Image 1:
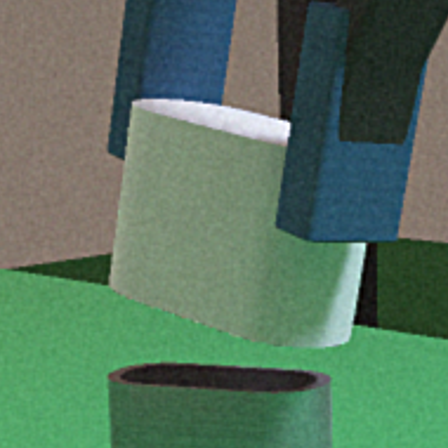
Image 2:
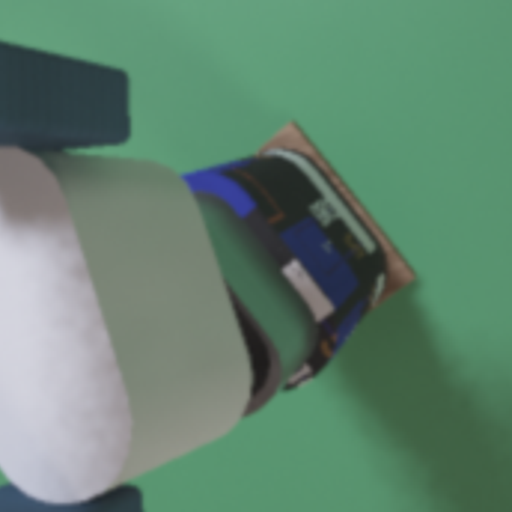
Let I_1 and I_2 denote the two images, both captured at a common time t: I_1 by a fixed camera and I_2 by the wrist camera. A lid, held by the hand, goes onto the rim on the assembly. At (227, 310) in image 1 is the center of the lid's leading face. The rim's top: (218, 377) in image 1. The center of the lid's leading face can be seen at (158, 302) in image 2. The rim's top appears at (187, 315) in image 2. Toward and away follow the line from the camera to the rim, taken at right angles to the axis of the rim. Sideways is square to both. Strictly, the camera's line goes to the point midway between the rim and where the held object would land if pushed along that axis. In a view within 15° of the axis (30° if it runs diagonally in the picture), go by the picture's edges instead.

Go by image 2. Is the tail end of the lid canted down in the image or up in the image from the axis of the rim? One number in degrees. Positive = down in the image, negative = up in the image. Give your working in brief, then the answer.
Leading end at (158, 302)
30 mm back along its center line: (41, 322)
If it were straight, that would be at (63, 357)
The difference has a component of 41.3 px up in the image
At about 7.46 px/mm, that's 41.3 / 7.46 = 5.5 mm
Its tail end leans asin(5.5 / 30) = 11° that way, so its leading end points down in the image
Final answer: -11
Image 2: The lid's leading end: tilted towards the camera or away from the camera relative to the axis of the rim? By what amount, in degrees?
1° towards
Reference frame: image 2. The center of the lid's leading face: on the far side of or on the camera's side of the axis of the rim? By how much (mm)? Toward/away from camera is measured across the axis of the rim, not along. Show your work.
Image 2: leading end at (158, 302), rim at (187, 315)
Image 1: leading end at (227, 310), rim at (218, 377)
Let g be the gap along the axis, d the offset away from image 2's camera, and s the offset downward in image 2
s ≈ -4.4 mm
In image 2 it looks 2.9 mm out along the axis: 0.47 g + 0.88 d + 0.03 s = 2.9
In image 1 it looks 12.0 mm out along the axis: 0.98 g + 0.19 d + 0.11 s = 12.0
Solving: g = 13.5 mm, d = -3.7 mm
Final answer: 3.7 mm to the camera's side
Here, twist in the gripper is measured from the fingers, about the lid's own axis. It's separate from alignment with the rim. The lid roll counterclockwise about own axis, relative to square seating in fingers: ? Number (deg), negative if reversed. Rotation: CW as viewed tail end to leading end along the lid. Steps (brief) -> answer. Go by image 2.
Across its leading end, its midline runs from (114, 167) to (203, 443)
Square in the fingers, that would run from (153, 155) to (162, 445)
So it's rolled about 19° counterclockwise
Final answer: 19
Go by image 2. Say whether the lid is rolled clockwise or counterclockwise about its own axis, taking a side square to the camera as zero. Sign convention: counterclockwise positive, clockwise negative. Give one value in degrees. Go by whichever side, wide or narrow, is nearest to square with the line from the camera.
10
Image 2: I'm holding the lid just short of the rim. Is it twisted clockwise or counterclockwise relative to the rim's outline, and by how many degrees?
Clockwise, 16 degrees.
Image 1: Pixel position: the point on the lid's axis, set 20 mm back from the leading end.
(243, 202)
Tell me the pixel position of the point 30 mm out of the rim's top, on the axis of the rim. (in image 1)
(213, 216)
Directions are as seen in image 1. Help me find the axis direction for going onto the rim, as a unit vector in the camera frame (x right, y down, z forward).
[0.02, 0.98, 0.19]
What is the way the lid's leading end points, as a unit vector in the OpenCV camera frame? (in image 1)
[-0.15, 0.96, 0.25]
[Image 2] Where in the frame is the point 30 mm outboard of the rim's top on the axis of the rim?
(108, 366)
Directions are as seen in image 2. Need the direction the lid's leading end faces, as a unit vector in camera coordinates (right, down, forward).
[0.56, -0.03, 0.83]
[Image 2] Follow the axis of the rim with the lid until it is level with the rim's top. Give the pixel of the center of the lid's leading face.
(190, 284)
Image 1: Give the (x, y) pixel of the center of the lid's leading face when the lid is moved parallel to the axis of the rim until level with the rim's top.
(229, 383)
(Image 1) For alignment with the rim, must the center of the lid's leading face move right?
No
